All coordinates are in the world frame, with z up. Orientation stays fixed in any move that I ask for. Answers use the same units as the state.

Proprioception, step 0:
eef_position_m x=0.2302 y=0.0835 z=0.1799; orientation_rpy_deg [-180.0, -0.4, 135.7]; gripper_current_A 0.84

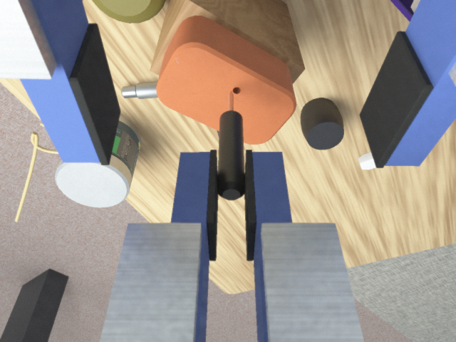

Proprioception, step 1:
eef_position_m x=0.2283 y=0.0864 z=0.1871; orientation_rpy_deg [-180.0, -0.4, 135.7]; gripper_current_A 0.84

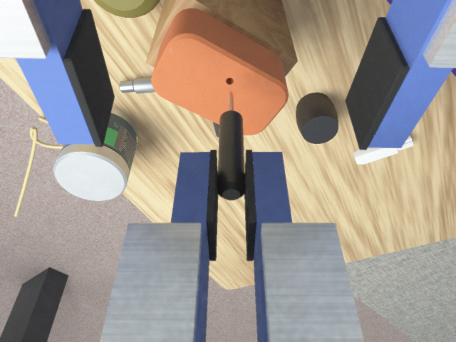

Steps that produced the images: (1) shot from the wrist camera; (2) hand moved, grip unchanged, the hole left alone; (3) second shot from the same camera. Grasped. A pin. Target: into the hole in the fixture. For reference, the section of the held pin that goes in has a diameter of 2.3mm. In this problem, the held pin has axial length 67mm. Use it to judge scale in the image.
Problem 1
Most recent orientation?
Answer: [-180.0, -0.4, 135.7]
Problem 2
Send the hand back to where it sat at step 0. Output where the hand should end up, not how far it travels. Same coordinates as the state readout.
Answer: x=0.2302 y=0.0835 z=0.1799
